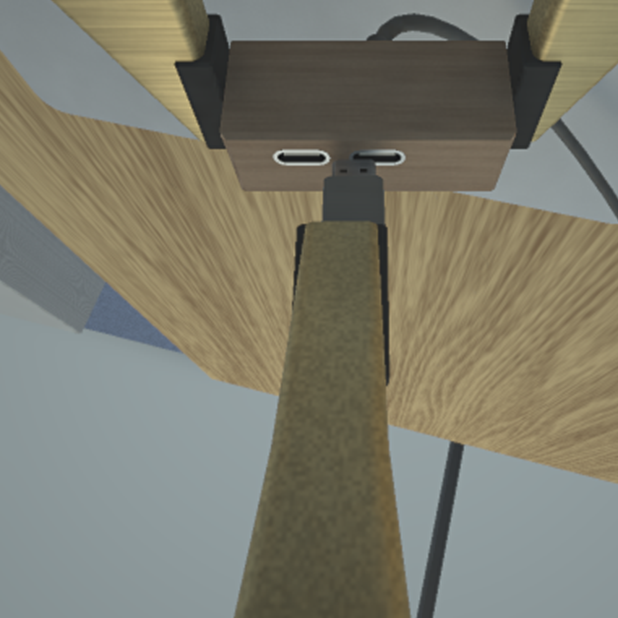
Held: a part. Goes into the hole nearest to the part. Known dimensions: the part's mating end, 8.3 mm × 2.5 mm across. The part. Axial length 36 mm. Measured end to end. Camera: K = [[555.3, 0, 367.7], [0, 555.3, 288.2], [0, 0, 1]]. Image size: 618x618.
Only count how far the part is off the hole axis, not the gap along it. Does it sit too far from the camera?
Yes.

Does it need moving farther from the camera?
No.

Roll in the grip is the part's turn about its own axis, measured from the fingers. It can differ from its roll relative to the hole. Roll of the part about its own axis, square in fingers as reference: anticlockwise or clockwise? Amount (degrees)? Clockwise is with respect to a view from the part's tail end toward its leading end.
0°

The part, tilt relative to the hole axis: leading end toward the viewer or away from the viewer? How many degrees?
15° away
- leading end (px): (353, 164)
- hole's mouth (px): (377, 157)
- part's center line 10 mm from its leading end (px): (353, 201)
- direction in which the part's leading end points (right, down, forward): [-0.02, -0.80, 0.60]
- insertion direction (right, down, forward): [0.00, -0.93, 0.38]
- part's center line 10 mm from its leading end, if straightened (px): (353, 210)
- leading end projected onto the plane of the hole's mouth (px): (353, 162)
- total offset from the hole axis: 4.6 mm
